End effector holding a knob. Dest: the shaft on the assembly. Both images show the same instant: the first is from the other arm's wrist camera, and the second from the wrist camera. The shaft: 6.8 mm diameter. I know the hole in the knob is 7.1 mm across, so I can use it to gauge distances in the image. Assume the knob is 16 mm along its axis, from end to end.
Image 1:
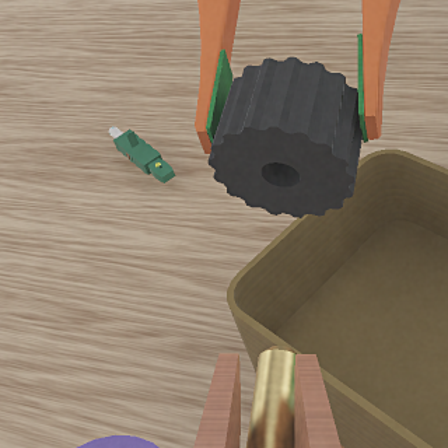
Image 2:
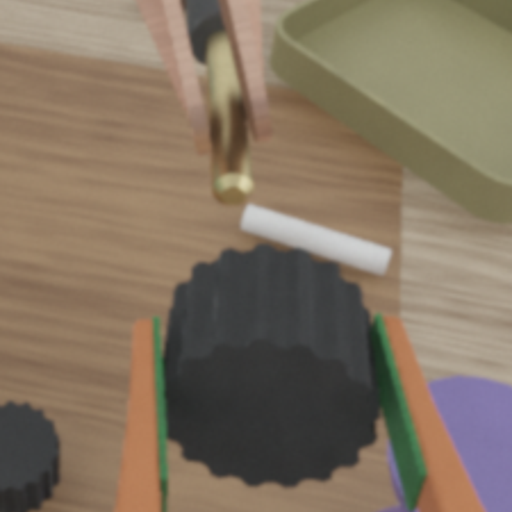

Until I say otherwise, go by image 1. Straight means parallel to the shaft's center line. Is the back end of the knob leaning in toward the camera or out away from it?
toward
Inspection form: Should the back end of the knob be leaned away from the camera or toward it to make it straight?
The back end should be leaned 3.7° away from the camera.
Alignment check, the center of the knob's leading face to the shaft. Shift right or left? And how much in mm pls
4.0 mm right
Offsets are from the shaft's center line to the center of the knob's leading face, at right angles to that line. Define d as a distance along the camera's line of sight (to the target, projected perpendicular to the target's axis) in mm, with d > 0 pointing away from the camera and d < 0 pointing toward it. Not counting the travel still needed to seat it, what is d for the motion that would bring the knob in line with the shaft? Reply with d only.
4.0
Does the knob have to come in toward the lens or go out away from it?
out
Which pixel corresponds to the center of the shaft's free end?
[281, 351]
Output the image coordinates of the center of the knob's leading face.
[280, 175]
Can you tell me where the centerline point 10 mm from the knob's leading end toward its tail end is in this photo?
[291, 131]
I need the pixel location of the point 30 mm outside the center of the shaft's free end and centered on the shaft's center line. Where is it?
[300, 195]
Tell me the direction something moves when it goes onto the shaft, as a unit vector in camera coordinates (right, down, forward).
[-0.13, 0.71, -0.70]
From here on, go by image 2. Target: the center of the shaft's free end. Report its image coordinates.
[233, 195]
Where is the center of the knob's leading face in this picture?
[268, 319]
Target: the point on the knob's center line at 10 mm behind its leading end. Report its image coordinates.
[267, 377]
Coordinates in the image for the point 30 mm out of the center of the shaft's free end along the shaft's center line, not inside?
[244, 339]
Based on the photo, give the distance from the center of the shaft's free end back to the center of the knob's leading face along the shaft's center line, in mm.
30.8
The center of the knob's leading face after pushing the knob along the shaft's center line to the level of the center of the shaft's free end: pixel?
[253, 172]
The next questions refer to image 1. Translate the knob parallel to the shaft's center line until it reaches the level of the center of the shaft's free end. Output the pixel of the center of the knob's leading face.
[257, 335]
